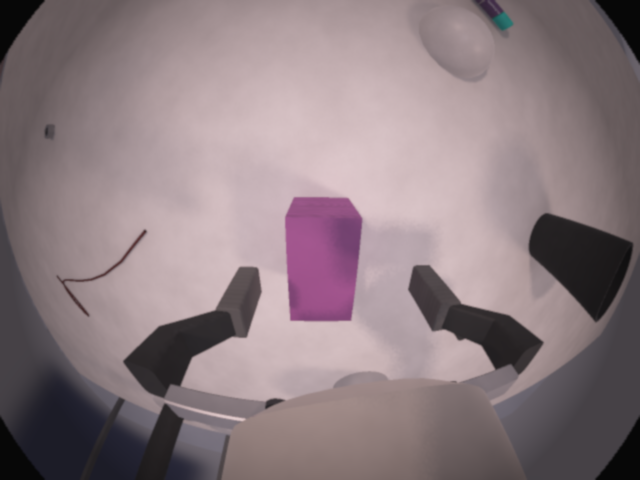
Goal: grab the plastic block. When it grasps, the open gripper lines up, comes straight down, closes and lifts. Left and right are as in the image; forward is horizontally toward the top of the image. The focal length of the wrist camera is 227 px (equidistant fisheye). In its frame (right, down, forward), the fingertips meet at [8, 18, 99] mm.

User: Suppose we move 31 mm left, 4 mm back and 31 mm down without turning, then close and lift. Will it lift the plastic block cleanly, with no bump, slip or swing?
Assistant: No
